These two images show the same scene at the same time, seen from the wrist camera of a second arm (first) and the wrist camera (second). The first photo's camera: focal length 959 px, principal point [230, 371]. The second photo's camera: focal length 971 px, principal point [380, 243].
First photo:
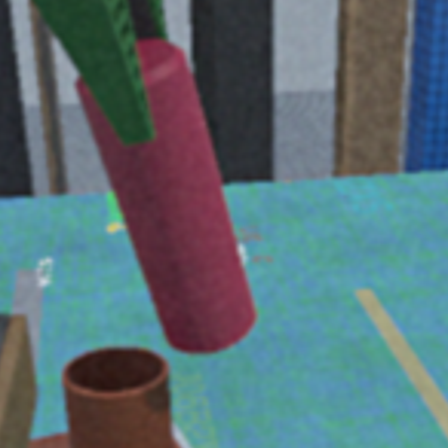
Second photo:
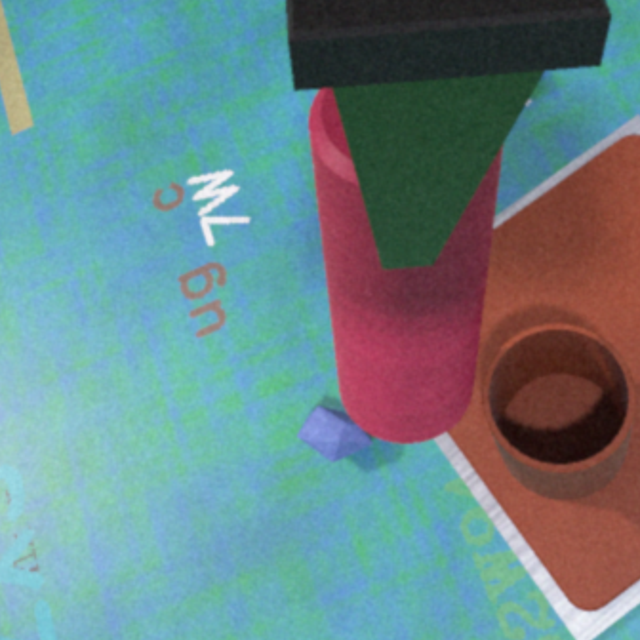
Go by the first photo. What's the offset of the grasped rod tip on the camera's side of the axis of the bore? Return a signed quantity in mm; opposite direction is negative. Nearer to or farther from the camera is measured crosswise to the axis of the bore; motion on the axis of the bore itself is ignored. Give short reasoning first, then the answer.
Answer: The first photo: tip at [211, 329], bore at [115, 369]
The second photo: tip at [406, 385], bore at [557, 395]
Let g be the gap along the axis, d the offset away from the first photo's camera, and s the offset to the right in the first photo
s ≈ 31.0 mm
In the first photo it looks 9.7 mm out along the axis: 0.88 g + 0.47 d - 0.03 s = 9.7
In the second photo it looks 4.6 mm out along the axis: 0.24 g - 0.93 d - 0.28 s = 4.6
Solving: g = 17.3 mm, d = -9.8 mm
Answer: 9.8

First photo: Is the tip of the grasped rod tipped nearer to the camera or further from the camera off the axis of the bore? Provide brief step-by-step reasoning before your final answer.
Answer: If it were straight, the grasped rod would be seen about 64° from end-on
It's seen about 55° from end-on
Its tail end leans 64 - 55 = 9° nearer to the camera, so its tip points further from the camera
Answer: Further
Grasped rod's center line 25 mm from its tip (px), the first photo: [190, 262]
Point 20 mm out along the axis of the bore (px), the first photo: [110, 312]
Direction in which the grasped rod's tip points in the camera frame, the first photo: [0.23, 0.75, 0.61]
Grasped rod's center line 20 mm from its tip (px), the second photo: [406, 339]
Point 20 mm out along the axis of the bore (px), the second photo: [555, 371]
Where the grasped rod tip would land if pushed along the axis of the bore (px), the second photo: [418, 403]
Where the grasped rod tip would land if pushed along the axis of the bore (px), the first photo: [213, 377]

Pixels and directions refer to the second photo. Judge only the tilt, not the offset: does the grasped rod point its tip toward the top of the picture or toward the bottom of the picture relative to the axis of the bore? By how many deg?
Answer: 13° down

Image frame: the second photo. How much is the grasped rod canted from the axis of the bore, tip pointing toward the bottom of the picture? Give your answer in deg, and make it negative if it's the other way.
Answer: 13
